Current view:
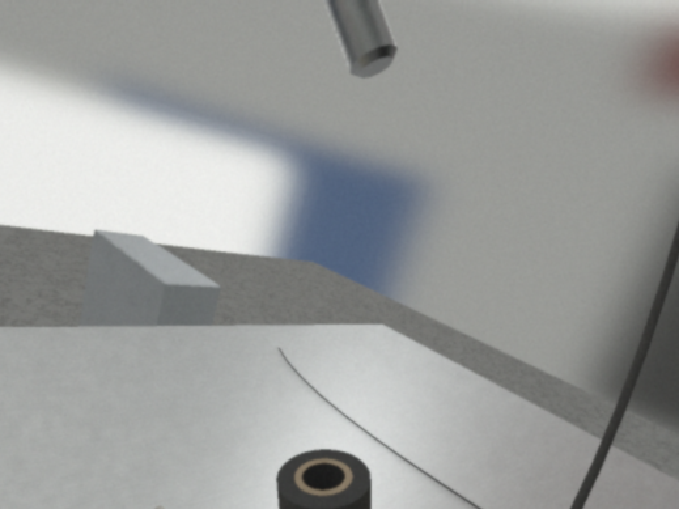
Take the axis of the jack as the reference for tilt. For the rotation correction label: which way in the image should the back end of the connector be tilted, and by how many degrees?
Right, 20°
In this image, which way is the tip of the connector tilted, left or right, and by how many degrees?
Right, 20 degrees
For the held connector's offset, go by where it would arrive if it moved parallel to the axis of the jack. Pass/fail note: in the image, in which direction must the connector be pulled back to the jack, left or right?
Left
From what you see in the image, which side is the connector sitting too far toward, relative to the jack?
The right
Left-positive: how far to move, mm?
8 mm
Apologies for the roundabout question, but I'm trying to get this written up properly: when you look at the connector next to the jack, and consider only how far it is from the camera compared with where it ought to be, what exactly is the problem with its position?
It's too far from the camera
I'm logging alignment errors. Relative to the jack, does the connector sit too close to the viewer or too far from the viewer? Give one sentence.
It sits too far from the viewer.
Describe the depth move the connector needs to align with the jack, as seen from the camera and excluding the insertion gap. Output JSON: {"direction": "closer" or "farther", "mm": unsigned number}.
{"direction": "closer", "mm": 1}
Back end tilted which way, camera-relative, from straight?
Away from the camera.
